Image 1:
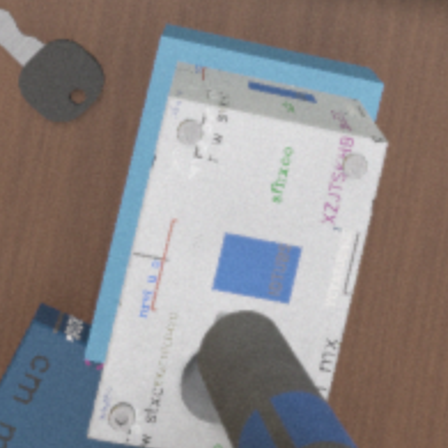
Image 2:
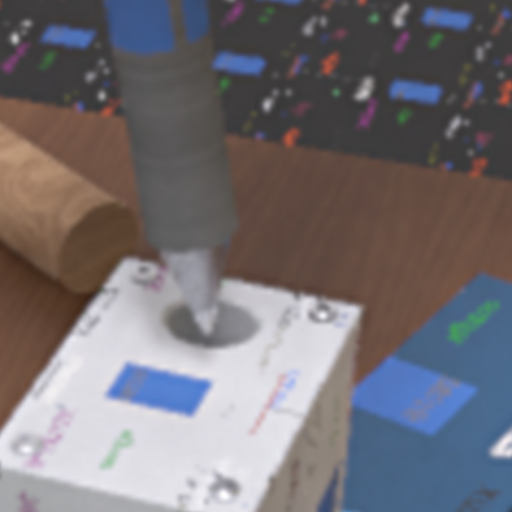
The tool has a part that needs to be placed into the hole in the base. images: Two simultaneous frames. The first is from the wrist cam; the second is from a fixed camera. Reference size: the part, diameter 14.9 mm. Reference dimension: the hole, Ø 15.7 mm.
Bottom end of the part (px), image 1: (220, 315)
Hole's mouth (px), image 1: (221, 385)
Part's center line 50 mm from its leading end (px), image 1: (284, 434)
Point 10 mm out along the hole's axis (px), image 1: (221, 408)
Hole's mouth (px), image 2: (212, 320)
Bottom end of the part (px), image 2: (207, 330)
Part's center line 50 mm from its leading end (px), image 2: (163, 50)
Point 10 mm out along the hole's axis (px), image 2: (215, 270)
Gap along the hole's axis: 8 mm
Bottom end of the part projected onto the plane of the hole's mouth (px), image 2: (205, 373)
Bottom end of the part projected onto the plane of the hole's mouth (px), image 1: (220, 299)
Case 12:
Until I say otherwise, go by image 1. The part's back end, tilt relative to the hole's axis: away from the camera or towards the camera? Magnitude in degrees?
0 degrees
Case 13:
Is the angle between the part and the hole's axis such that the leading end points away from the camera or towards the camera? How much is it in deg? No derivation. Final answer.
0 degrees
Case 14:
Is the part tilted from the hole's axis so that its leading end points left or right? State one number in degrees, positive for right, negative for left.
-11
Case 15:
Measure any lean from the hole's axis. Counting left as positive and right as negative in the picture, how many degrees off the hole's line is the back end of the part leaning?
-11°
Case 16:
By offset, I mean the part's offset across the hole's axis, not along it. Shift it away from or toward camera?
Away
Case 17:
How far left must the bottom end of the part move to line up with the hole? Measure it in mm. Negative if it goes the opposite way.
0
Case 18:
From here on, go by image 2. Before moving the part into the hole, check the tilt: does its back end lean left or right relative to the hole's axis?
Left
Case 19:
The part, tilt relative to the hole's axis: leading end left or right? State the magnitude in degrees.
Right, 11 degrees
